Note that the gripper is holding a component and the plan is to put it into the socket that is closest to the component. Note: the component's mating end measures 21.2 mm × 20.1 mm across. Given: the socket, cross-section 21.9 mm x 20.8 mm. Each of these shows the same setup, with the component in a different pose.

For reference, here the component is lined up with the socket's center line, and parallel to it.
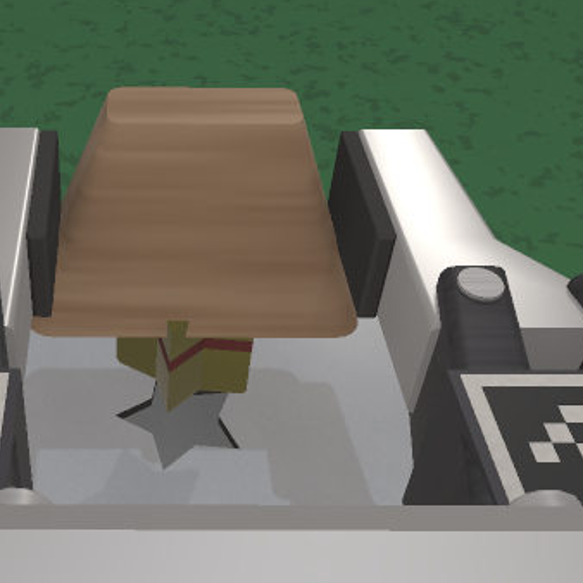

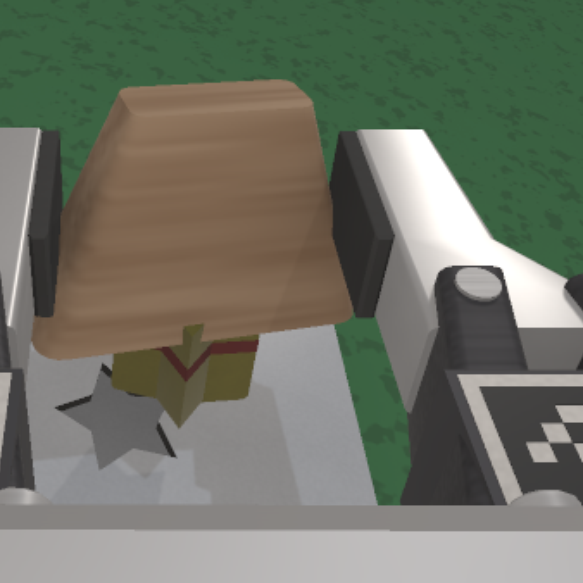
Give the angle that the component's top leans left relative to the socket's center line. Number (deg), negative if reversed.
10
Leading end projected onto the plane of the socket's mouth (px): (159, 428)

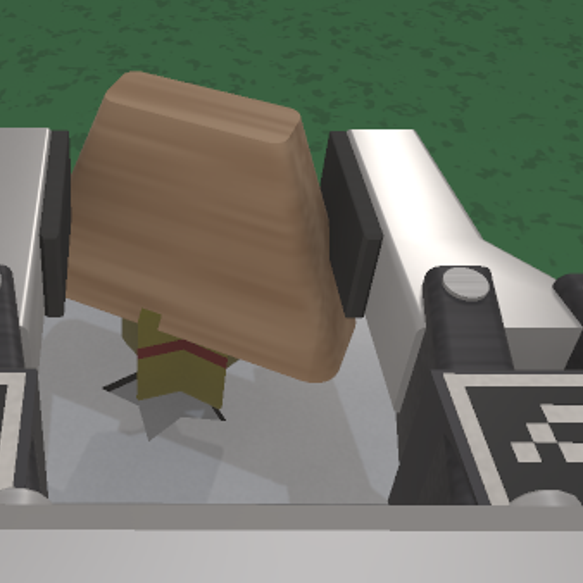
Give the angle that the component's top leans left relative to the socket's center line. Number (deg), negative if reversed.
0
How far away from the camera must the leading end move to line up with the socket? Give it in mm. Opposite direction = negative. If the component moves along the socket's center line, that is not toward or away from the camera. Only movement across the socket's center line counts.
2.2
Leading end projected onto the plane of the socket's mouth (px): (181, 399)
